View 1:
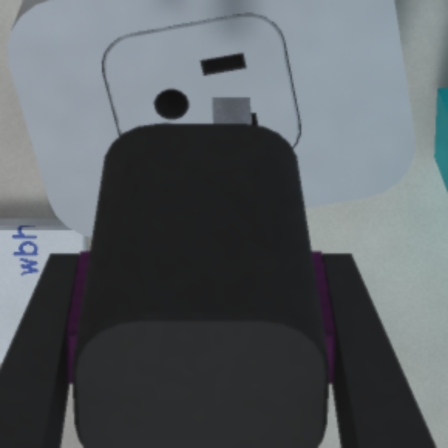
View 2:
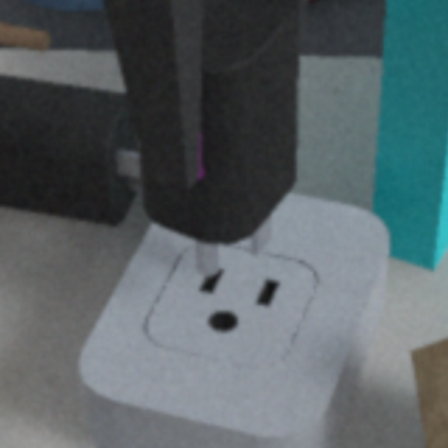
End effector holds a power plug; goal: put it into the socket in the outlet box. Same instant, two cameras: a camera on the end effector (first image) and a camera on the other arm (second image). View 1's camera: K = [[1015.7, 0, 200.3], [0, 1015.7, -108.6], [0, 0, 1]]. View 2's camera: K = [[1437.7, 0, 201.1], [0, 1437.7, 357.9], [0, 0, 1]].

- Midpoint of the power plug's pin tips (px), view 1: [200, 132]
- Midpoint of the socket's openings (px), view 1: [202, 99]
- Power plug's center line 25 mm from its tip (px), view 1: [200, 225]
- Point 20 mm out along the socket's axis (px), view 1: [202, 161]
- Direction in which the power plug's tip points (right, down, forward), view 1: [0.00, -0.33, 0.94]
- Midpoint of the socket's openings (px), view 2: [232, 302]
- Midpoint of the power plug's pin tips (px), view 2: [222, 252]
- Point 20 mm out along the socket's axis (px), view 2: [230, 232]
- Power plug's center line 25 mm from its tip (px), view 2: [219, 157]
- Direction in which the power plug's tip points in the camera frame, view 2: [0.03, 0.68, 0.73]
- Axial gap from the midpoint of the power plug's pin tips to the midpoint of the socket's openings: 14.0 mm
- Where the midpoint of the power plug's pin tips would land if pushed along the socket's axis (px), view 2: [224, 300]
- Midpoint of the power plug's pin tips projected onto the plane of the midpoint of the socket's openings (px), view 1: [200, 90]
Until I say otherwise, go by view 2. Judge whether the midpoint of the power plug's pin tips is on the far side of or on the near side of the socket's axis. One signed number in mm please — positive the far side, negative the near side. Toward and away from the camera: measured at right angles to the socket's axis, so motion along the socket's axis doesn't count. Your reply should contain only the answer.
0.6
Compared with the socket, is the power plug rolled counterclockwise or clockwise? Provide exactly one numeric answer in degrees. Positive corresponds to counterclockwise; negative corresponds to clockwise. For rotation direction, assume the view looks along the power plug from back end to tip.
-11
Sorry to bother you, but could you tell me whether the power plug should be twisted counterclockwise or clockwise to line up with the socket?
Counterclockwise
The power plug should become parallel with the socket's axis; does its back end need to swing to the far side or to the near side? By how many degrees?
0 degrees
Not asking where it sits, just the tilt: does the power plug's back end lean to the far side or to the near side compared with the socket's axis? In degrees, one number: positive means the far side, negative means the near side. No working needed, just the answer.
0
